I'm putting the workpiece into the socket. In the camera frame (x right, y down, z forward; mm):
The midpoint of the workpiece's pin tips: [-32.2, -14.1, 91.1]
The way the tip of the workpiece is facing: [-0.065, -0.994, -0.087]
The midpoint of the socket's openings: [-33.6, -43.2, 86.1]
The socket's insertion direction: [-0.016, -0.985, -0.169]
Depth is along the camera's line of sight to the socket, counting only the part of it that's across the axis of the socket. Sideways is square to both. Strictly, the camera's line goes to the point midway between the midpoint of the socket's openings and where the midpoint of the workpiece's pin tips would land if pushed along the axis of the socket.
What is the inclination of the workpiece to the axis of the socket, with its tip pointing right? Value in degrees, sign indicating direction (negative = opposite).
-1
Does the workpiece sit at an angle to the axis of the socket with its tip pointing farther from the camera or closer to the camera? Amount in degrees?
Farther, 5 degrees
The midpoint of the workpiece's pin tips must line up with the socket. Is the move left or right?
Left
